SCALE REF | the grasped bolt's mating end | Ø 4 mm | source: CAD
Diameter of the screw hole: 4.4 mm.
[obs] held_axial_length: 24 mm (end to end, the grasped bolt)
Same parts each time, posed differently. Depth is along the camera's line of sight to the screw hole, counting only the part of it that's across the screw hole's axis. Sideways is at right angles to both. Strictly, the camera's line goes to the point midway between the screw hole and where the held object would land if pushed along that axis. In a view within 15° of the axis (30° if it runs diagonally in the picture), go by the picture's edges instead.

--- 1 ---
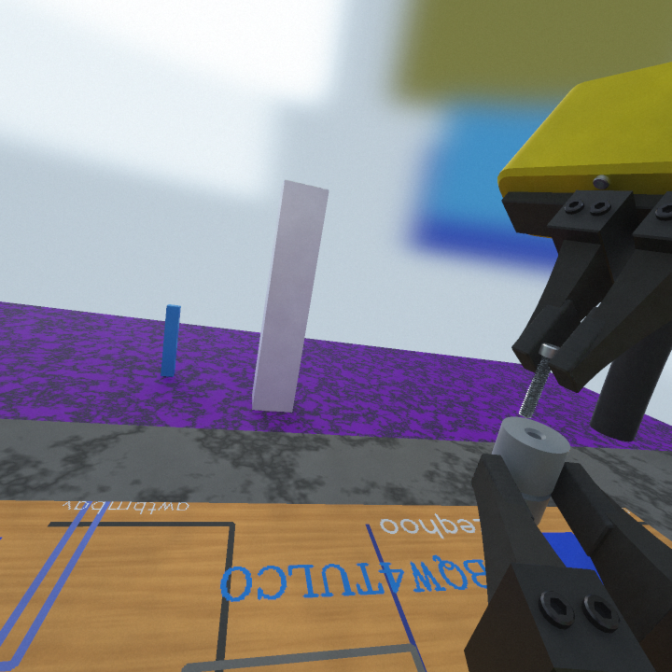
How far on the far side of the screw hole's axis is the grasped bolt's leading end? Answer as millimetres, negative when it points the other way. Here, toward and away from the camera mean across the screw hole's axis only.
+2
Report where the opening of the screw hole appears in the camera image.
(535, 433)

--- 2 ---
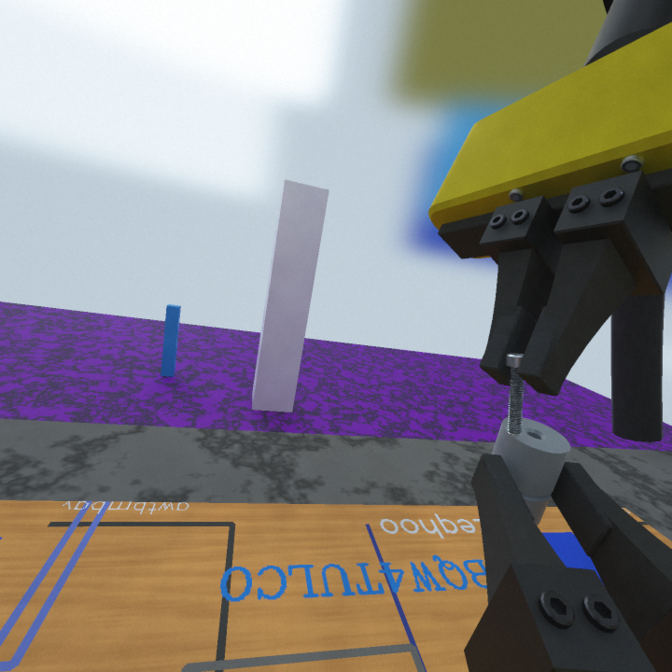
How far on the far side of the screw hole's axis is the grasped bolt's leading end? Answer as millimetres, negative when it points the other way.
-8
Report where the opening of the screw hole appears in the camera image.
(535, 433)
